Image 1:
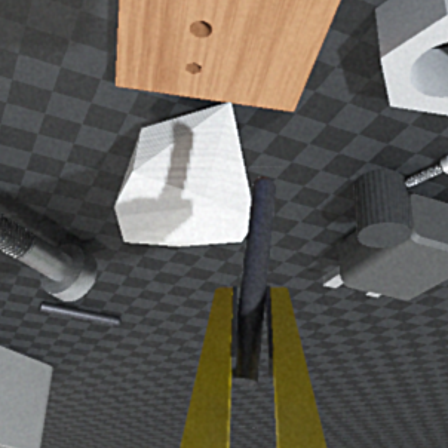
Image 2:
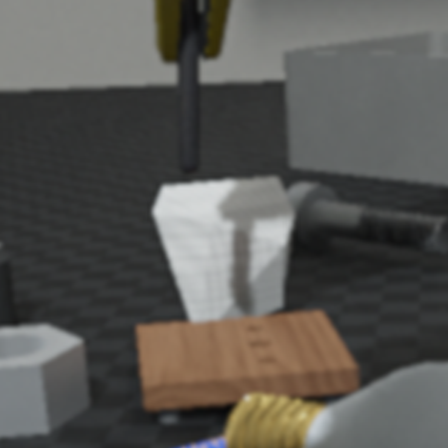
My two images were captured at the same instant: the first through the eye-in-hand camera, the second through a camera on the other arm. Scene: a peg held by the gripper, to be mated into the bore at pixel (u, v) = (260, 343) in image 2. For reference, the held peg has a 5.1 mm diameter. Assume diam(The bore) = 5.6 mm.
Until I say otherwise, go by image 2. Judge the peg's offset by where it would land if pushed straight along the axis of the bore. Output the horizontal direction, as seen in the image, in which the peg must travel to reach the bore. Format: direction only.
right
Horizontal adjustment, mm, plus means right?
14.7 mm
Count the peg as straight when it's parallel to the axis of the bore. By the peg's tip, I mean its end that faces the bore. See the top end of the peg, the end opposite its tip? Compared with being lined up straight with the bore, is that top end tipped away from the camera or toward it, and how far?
Away from the camera, 3 degrees.
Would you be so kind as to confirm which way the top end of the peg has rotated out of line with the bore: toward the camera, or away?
Away
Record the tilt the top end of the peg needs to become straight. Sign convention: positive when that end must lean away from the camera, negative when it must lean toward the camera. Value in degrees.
-3°
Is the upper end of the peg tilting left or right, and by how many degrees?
Right, 4 degrees
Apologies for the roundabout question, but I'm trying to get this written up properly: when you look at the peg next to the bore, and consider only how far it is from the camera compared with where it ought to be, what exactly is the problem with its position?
It's too close to the camera
